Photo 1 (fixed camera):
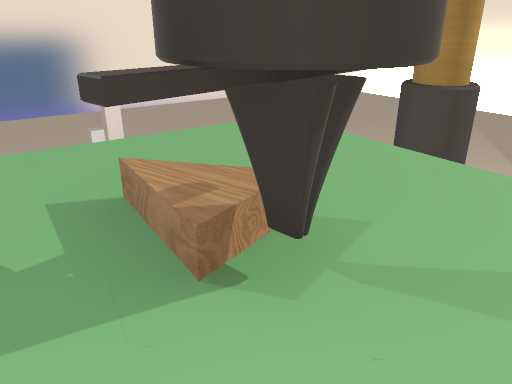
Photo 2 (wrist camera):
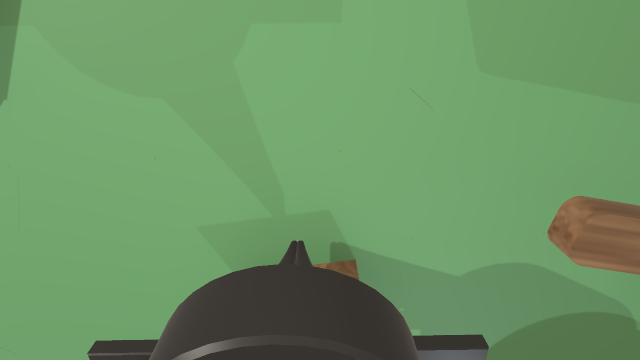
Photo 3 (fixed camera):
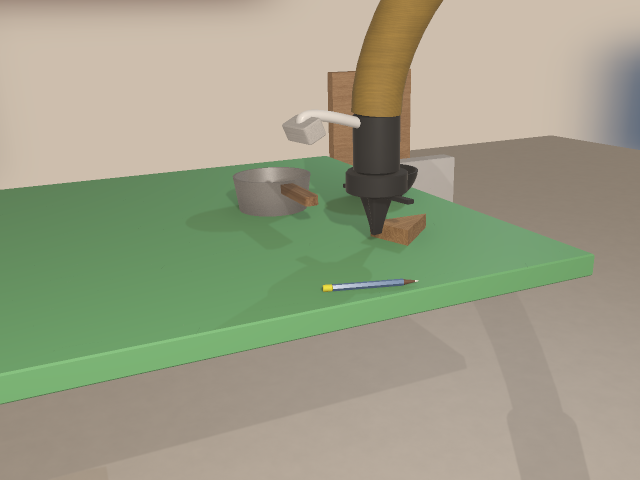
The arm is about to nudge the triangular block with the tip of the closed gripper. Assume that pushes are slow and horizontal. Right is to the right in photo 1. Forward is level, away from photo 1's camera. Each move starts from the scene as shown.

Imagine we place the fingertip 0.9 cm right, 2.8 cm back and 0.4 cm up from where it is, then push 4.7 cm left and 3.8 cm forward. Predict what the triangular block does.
It slides, and turns clockwise by about 25° (seen from above).

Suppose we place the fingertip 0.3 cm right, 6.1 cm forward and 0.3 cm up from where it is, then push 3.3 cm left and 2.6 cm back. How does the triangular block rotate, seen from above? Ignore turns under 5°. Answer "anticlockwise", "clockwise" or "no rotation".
clockwise

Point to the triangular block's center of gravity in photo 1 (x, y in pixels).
(202, 202)

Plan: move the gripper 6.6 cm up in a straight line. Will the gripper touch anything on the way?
No

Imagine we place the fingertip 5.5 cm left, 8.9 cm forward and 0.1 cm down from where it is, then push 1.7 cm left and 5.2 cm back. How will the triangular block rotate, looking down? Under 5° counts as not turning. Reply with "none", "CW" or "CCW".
CCW

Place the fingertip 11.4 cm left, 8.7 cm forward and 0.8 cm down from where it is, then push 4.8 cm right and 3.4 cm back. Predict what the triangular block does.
It slides along with almost no turn.

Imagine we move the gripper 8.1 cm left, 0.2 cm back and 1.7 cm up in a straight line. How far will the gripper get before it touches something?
About 1.3 cm

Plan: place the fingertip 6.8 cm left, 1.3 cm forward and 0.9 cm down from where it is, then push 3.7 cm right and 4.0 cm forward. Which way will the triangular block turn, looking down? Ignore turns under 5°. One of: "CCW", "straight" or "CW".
CW

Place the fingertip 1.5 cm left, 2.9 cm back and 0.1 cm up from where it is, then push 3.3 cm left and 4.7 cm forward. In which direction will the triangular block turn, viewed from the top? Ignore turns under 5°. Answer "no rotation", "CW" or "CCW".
CW

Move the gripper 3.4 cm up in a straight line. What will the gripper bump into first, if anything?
Nothing
